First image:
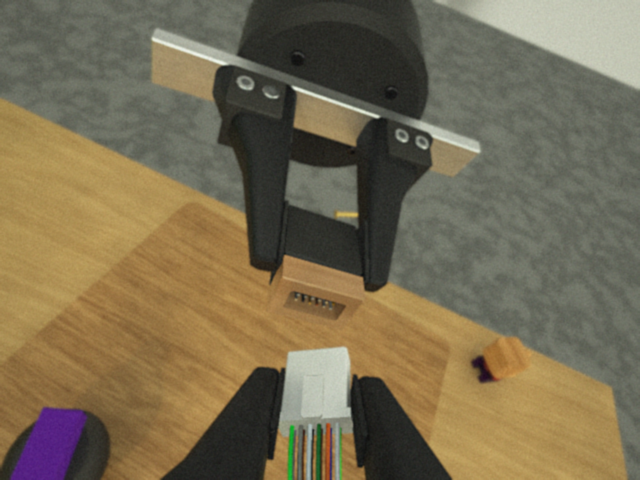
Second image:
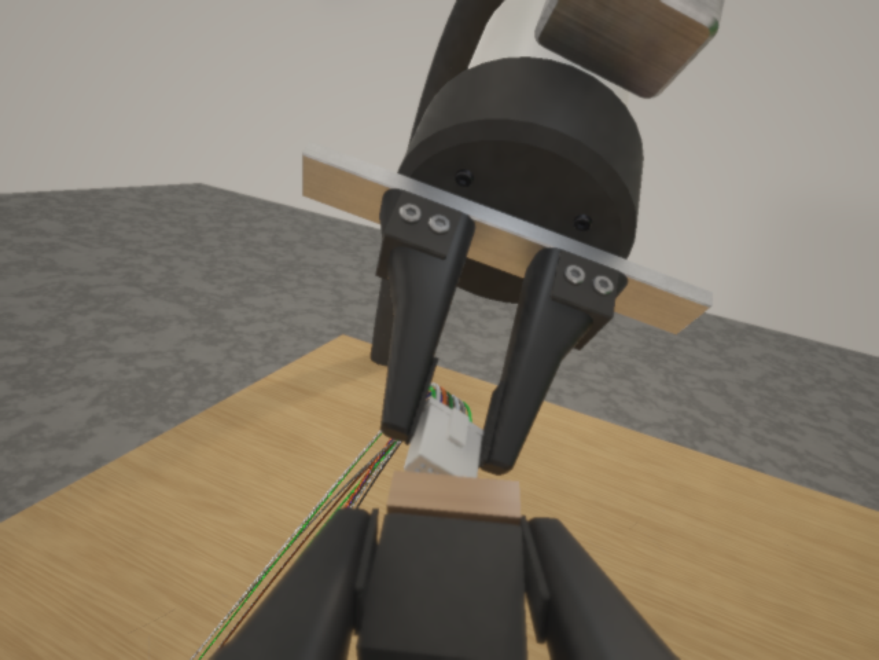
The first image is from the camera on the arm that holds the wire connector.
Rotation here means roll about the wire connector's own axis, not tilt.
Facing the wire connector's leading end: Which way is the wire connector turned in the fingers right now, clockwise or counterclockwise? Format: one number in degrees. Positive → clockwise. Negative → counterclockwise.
17

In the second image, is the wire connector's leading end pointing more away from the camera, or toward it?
toward
